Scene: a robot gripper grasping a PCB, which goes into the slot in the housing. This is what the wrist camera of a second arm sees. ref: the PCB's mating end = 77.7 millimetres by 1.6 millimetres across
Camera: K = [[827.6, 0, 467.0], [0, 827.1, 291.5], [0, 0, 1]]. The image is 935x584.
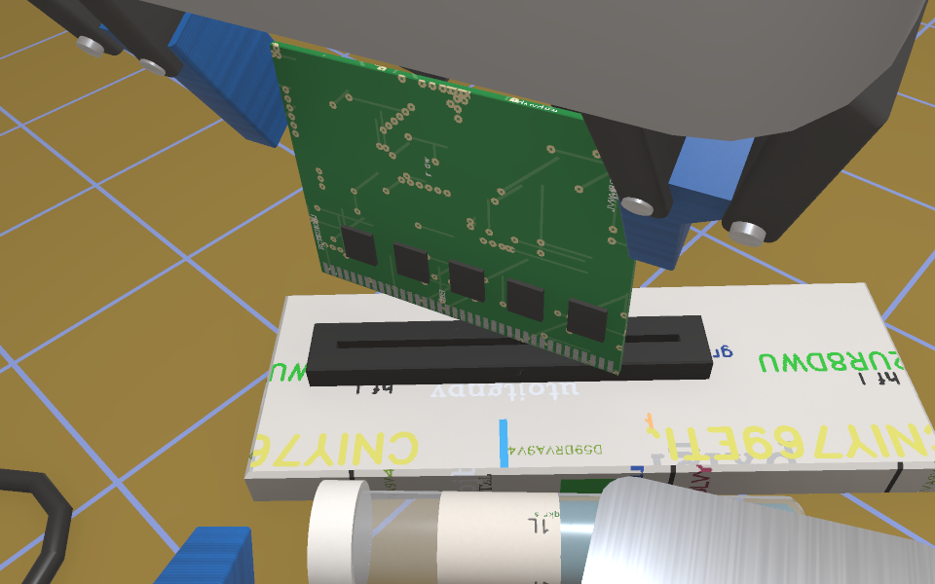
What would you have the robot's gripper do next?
Turn the PCB 27° counterclockwise, as seen from its back end. Shift the PCB 10.3 mm right and 7.6 mm to the near side. Then push it straight in.
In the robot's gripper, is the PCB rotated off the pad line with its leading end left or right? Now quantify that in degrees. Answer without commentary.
1° right
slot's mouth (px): (506, 341)
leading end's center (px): (461, 318)
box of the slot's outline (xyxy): [340, 334, 675, 348]
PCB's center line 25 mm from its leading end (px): (455, 238)
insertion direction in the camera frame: [0.04, 0.70, 0.71]
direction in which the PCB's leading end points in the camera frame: [0.04, 0.70, 0.71]
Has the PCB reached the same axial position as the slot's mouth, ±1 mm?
yes
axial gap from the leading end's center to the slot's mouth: 0.2 mm
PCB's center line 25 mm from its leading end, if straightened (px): (456, 238)
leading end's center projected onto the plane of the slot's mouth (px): (461, 318)
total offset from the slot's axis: 12.8 mm
